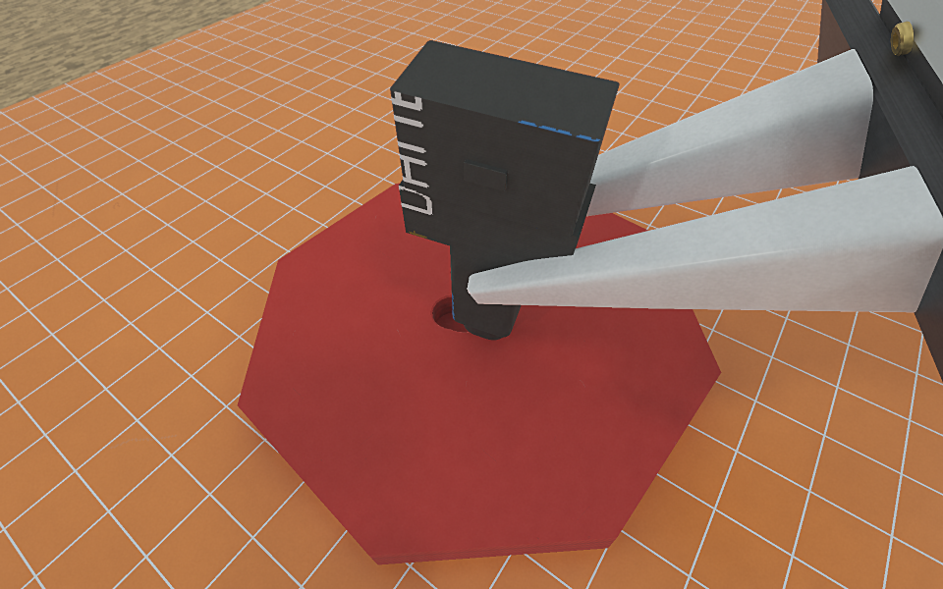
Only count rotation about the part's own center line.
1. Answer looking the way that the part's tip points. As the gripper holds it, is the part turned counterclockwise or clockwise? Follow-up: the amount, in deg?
12 deg clockwise
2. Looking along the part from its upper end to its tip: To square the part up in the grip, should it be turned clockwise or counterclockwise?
counterclockwise
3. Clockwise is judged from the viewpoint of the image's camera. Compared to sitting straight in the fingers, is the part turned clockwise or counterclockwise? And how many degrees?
12 deg clockwise
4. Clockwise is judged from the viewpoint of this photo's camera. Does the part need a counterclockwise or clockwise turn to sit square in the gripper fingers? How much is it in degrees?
12 deg counterclockwise
